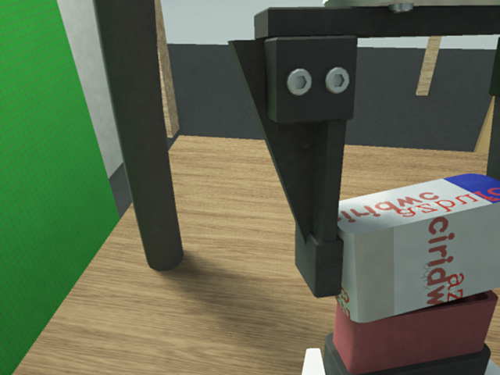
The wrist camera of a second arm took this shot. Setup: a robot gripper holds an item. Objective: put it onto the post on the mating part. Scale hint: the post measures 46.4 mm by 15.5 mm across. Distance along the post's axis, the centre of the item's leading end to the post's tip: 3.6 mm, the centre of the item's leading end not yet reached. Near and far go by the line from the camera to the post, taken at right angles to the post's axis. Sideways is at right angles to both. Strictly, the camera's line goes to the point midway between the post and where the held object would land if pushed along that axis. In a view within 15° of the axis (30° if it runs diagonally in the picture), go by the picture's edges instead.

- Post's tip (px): (416, 293)
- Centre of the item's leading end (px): (417, 283)
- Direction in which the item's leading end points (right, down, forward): [0.14, 0.92, 0.37]
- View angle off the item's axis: 54 degrees
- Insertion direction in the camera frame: [0.01, 0.91, 0.41]
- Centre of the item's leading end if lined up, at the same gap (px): (418, 283)
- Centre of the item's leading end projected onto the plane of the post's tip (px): (415, 293)

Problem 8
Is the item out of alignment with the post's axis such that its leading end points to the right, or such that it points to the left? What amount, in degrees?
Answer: Right, 8 degrees

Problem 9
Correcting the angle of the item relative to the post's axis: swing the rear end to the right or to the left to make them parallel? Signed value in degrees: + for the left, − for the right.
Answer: -8

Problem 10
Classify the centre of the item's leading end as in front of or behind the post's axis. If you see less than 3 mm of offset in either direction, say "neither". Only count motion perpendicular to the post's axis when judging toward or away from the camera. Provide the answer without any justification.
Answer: neither

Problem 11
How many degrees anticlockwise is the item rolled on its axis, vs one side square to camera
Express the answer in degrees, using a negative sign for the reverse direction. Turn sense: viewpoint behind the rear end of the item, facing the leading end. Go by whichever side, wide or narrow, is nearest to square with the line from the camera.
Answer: 34
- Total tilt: 8 degrees
